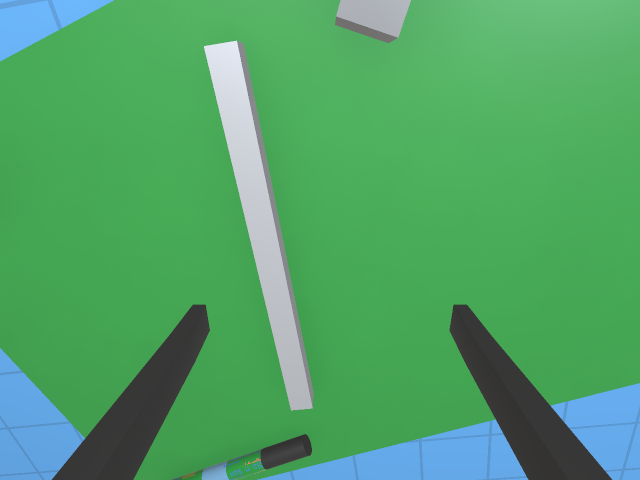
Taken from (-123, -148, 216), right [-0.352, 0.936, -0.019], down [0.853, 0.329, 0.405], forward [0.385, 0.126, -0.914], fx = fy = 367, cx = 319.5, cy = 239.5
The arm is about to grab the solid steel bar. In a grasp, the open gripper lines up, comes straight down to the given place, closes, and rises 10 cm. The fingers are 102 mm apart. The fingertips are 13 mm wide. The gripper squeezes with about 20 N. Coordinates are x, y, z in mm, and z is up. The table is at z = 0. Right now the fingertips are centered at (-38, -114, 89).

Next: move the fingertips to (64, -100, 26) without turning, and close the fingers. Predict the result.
The fingers miss it, and close on air.

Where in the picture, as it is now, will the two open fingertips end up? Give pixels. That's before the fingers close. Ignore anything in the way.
(220, 383) and (369, 383)

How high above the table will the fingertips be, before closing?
26 mm

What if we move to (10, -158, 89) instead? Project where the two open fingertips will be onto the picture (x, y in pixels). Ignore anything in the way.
(89, 368) and (312, 369)

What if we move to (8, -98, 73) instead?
(226, 377) and (426, 378)
